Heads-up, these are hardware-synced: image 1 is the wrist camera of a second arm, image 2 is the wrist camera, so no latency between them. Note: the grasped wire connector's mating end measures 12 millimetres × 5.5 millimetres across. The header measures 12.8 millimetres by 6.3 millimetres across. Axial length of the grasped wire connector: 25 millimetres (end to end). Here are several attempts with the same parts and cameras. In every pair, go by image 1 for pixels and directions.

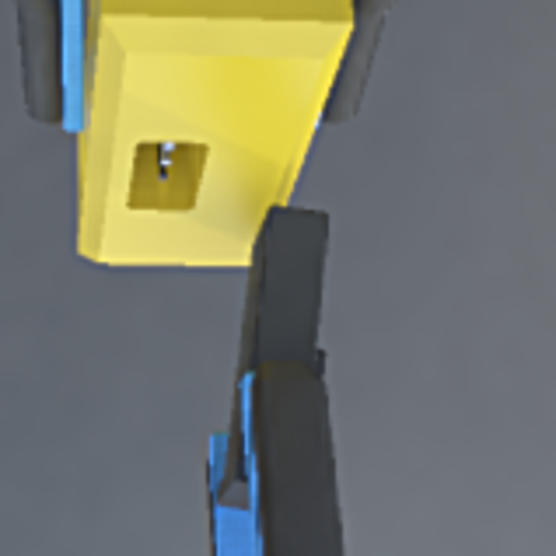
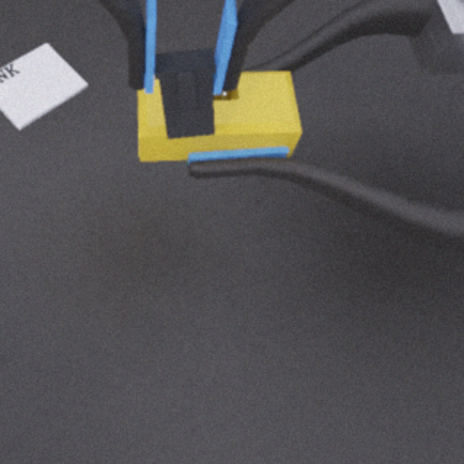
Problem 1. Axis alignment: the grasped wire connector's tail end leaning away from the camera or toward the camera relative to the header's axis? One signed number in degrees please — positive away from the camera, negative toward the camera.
5
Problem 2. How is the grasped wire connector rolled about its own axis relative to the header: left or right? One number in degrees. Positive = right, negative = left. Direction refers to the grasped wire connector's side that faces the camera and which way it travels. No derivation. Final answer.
0
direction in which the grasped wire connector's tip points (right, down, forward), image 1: [0.16, -0.91, 0.38]

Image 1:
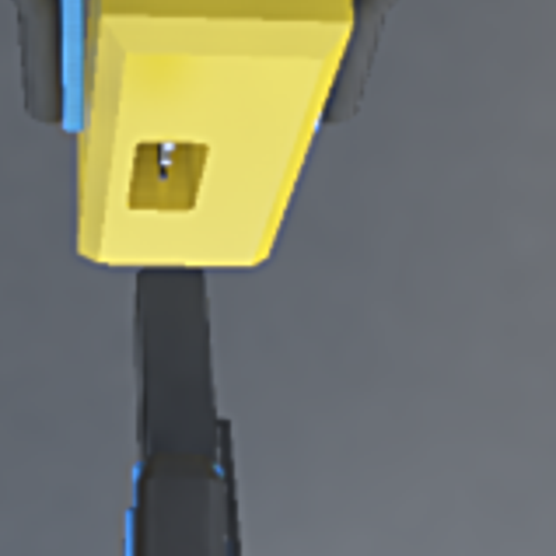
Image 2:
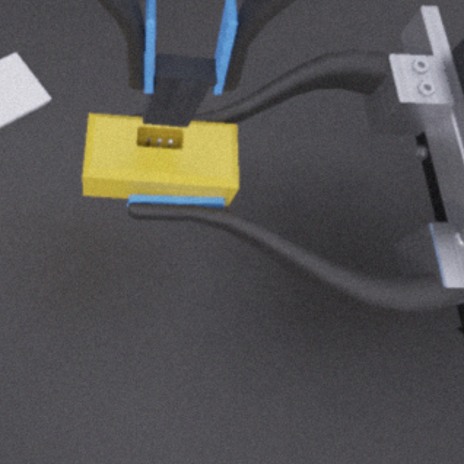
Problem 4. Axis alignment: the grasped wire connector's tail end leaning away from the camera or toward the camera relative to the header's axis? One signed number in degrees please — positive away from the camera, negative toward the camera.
-5
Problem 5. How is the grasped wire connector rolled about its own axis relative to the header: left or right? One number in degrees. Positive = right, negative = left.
-2
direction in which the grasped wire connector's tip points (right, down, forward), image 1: [-0.03, -0.83, 0.56]
